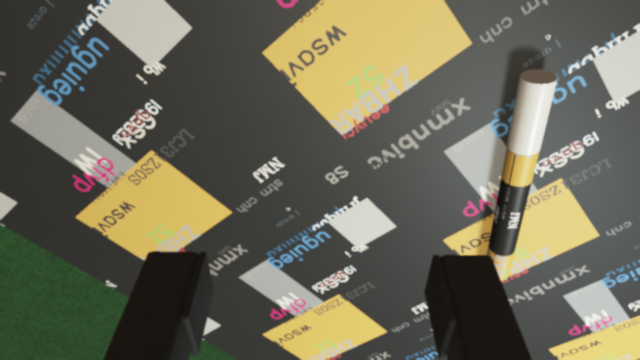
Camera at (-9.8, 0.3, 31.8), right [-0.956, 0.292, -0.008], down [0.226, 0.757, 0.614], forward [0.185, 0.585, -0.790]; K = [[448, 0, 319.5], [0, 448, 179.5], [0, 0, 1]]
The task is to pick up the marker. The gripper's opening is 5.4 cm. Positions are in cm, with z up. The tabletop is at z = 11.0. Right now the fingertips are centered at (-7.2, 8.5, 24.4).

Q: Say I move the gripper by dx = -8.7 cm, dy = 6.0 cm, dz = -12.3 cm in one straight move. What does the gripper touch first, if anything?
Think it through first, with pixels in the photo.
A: Path of the gripper's tip: (319, 272) to (520, 127)
Height above the table: 13.4 cm to 1.1 cm
Nothing is in the way.
Answer: Nothing
